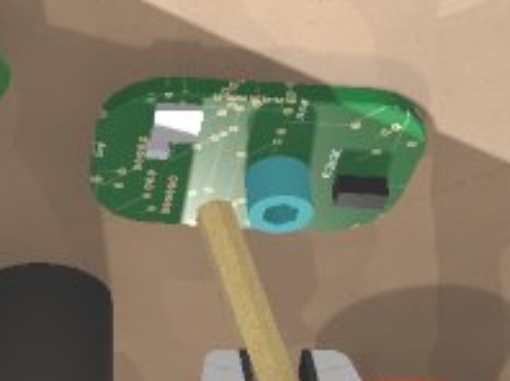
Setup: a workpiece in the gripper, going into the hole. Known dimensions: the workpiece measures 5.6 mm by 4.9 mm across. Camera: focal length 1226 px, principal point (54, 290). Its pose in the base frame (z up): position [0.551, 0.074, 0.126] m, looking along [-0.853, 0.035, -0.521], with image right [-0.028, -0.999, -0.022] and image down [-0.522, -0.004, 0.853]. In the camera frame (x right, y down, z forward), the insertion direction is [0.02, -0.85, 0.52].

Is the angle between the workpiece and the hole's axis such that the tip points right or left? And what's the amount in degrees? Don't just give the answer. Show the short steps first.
Tip at (212, 209)
20 mm back along its center line: (254, 325)
If it were straight, that would be at (219, 330)
The difference has a component of 34.8 px right
At about 7.52 px/mm, that's 34.8 / 7.52 = 4.6 mm
Its back end leans asin(4.6 / 20) = 13° that way, so its tip points left
Answer: left, 13 deg
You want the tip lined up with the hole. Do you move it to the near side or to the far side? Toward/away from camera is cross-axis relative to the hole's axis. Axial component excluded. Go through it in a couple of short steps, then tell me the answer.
Tip at (212, 209), hole at (280, 214)
Gap along the axis ≈ 12.4 mm
Pushed straight in, it lands at (208, 140)
Its miss has a component of 79.8 px to the near side
Scale that way ≈ 3.84 px/mm
Offset = 79.8 / 3.84 = 20.8 mm
Answer: far side
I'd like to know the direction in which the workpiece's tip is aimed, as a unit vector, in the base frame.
[-0.02, 0.23, -0.97]
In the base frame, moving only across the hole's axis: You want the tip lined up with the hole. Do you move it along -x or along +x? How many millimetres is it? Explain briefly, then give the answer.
Move right ≈ 10.0 mm, along [0.15, -0.99, 0.00]
Move to the far side ≈ 20.8 mm, along [-0.99, -0.15, 0.00]
x: 10.0 × 0.15 + 20.8 × -0.99 = -19.1 mm
Answer: -x, 19.1 mm
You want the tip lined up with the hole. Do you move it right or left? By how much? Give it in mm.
right, 10.0 mm
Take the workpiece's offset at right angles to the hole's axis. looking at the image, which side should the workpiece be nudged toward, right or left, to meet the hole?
right
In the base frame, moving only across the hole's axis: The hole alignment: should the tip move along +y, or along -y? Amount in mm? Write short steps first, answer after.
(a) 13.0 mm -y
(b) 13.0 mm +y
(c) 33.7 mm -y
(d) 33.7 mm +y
Move right ≈ 10.0 mm, along [0.15, -0.99, 0.00]
Move to the far side ≈ 20.8 mm, along [-0.99, -0.15, 0.00]
y: 10.0 × -0.99 + 20.8 × -0.15 = -13.0 mm
Answer: a
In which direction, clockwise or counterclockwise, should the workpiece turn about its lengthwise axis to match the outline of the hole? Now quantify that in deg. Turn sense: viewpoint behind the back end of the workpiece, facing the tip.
Can't tell exactly from this view: somewhere between 27 deg clockwise and 3 deg counterclockwise. A closer look or another angle would help.
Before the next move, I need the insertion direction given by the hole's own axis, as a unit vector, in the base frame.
[0.00, 0.00, -1.00]
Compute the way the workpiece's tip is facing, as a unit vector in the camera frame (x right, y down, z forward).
[-0.21, -0.82, 0.54]
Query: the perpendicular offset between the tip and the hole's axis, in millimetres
23.1 mm
